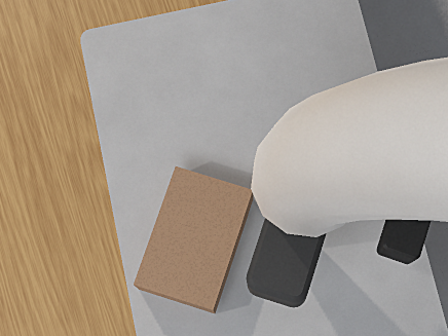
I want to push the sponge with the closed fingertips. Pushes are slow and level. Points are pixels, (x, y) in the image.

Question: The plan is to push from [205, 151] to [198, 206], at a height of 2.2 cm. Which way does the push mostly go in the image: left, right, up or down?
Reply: down

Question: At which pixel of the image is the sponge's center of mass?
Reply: [195, 240]

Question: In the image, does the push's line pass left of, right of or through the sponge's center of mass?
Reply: Through it

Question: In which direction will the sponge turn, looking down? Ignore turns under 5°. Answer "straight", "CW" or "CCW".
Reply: straight
